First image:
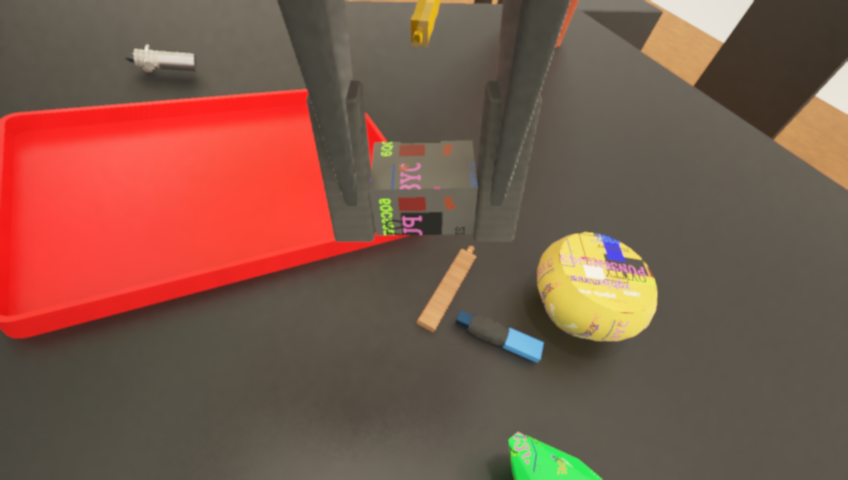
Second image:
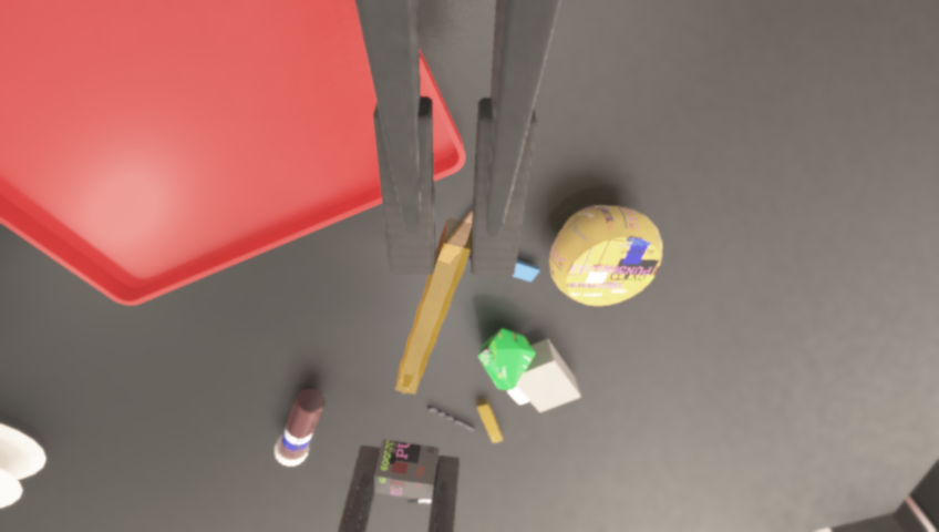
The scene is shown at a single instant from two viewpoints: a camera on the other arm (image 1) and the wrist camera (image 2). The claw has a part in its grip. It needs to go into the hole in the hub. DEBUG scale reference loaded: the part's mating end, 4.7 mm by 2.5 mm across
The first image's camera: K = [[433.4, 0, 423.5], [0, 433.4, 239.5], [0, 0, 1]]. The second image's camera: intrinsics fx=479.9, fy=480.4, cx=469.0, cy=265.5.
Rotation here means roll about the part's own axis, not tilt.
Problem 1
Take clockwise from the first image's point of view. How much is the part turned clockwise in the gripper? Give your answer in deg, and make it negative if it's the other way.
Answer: -4
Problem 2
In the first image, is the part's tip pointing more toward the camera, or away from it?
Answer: toward
